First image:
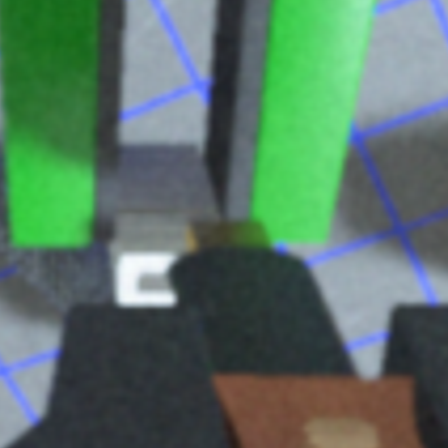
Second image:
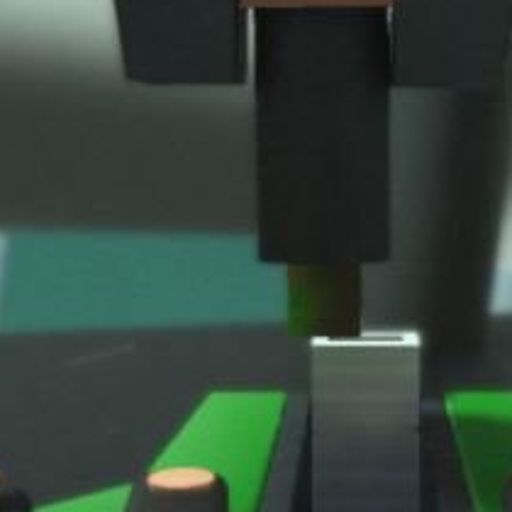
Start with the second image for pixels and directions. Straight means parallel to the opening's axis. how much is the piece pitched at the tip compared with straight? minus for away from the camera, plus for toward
-2°
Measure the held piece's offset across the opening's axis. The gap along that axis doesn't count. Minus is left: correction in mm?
4.0 mm
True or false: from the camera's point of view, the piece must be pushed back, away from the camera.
True
